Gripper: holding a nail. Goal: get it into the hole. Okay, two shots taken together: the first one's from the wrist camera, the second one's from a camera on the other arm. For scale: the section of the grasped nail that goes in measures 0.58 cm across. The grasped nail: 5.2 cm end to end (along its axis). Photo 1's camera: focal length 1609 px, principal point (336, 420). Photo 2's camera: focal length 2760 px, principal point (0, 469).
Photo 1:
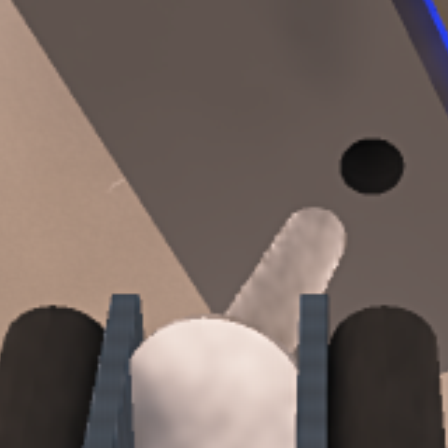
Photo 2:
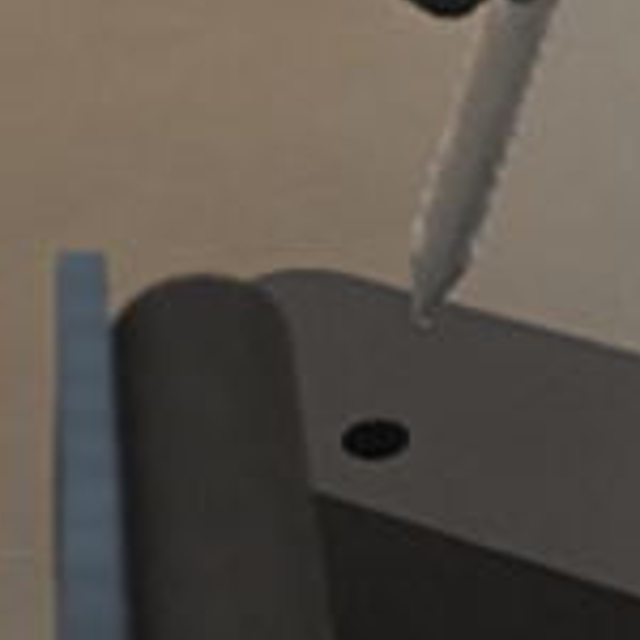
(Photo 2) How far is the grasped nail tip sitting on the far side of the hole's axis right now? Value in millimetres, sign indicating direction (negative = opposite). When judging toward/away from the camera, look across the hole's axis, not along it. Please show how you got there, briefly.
Photo 2: tip at (419, 321), hole at (375, 439)
Photo 1: tip at (328, 215), hole at (371, 166)
Let g be the gap along the axis, d the offset away from photo 2's camera, and s the offset to the right in photo 2
s ≈ 4.8 mm
In photo 2 it looks 10.5 mm out along the axis: 0.8 g + 0.6 d - 0.01 s = 10.5
In photo 1 it looks -4.3 mm across the axis (right is positive): -0.55 d - 0.83 s = -4.3
Solving: g = 12.8 mm, d = 0.6 mm
Answer: +0.6
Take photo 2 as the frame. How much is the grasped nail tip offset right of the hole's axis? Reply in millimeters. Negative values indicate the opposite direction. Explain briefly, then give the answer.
Tip at (419, 321), hole at (375, 439)
Gap along the axis ≈ 12.8 mm
Pushed straight in, it lands at (426, 432)
Its miss has a component of 51.4 px right
Scale that way ≈ 10.63 px/mm
Offset = 51.4 / 10.63 = 4.8 mm
Answer: +4.8
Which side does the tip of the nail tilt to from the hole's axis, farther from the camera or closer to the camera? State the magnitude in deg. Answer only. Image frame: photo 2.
10° farther
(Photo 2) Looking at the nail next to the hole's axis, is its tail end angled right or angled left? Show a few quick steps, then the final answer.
Tip at (419, 321)
30 mm back along its center line: (500, 71)
If it were straight, that would be at (400, 33)
The difference has a component of 95.9 px right
At about 11.93 px/mm, that's 95.9 / 11.93 = 8.0 mm
Its tail end leans asin(8.0 / 30) = 15° that way, so its tip points left
Answer: Right
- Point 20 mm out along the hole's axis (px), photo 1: (375, 275)
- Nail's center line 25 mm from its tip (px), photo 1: (283, 292)
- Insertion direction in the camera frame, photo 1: [0.00, -0.62, 0.78]
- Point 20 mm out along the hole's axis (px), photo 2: (361, 263)
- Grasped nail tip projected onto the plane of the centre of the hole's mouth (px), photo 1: (328, 148)
